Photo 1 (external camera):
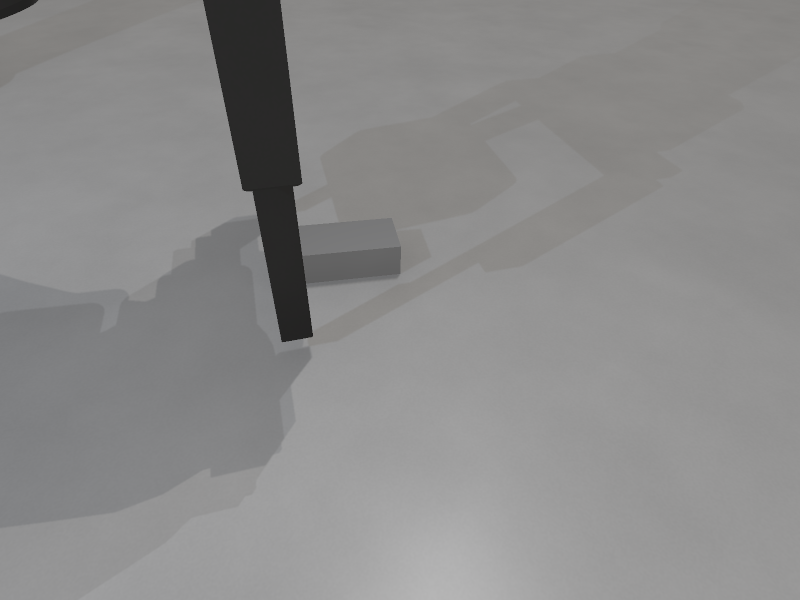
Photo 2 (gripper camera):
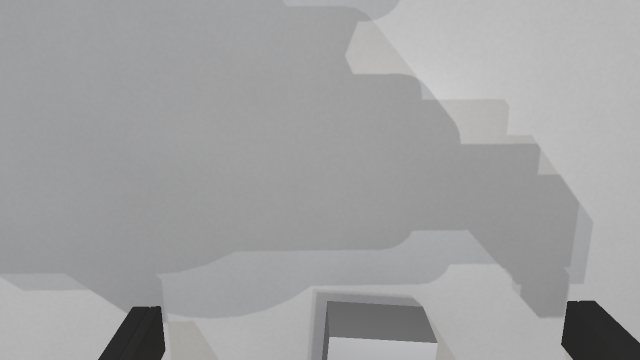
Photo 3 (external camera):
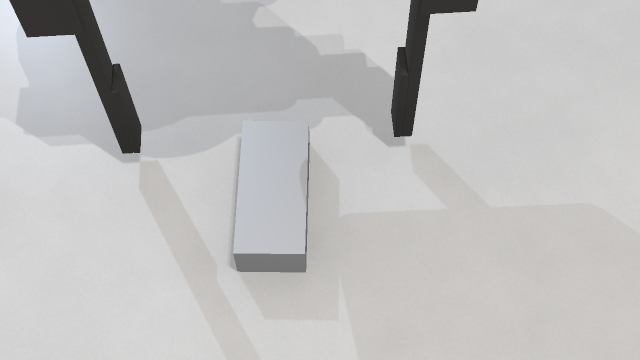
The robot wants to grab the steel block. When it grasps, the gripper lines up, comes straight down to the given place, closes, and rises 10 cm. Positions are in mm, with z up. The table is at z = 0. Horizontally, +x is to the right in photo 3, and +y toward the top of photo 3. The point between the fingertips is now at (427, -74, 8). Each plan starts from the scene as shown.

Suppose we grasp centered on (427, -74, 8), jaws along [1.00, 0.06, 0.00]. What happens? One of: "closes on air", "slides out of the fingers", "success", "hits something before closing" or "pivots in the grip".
success

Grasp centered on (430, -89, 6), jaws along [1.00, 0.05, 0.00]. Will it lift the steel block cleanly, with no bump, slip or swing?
Yes

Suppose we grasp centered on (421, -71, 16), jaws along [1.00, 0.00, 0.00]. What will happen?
The fingers miss it, and close on air.

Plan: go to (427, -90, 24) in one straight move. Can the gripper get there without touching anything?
Yes.

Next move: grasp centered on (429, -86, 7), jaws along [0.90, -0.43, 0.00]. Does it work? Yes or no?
Yes

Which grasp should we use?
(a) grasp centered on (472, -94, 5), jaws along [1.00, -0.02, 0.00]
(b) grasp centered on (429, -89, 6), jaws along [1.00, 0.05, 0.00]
(b)

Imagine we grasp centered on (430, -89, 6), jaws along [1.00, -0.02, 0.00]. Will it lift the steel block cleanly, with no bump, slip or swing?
Yes.

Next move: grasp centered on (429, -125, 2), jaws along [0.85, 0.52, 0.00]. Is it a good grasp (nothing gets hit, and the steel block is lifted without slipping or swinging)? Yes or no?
No

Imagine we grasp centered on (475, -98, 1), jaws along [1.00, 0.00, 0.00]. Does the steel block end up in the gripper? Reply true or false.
false

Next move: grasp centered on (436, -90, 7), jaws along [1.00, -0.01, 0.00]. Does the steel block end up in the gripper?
Yes.
